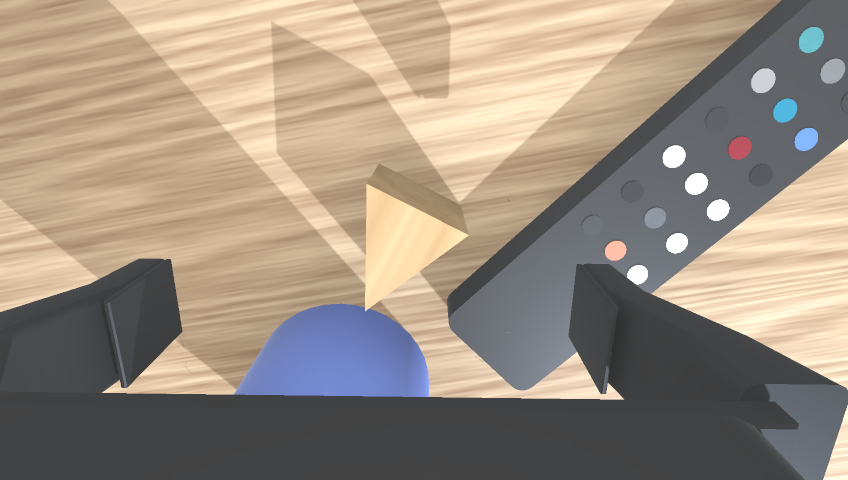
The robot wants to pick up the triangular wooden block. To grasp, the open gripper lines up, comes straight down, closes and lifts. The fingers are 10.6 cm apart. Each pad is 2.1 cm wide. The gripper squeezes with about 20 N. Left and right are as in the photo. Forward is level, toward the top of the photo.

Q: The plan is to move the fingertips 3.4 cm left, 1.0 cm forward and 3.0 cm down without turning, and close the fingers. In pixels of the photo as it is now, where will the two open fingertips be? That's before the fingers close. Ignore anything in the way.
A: (113, 229) and (442, 233)

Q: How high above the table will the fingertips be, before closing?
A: 2.0 cm

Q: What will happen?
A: A finger hits the triangular wooden block on the way in.

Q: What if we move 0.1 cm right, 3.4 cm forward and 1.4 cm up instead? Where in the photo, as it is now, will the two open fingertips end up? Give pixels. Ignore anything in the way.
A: (129, 183) and (610, 188)

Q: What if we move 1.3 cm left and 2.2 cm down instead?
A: (170, 265) and (509, 269)

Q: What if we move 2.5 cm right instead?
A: (269, 296) and (665, 301)

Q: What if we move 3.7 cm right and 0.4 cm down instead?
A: (319, 290) and (703, 294)

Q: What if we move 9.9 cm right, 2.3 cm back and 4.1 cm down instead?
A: (514, 306) and (807, 310)

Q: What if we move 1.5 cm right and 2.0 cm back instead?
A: (243, 360) and (620, 365)
